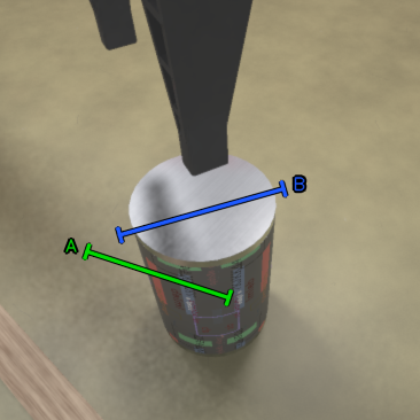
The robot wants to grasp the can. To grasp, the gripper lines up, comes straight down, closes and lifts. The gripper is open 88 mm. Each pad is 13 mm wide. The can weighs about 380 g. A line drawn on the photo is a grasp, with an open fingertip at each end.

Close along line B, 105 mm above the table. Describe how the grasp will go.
It's held firmly, and lifts cleanly.
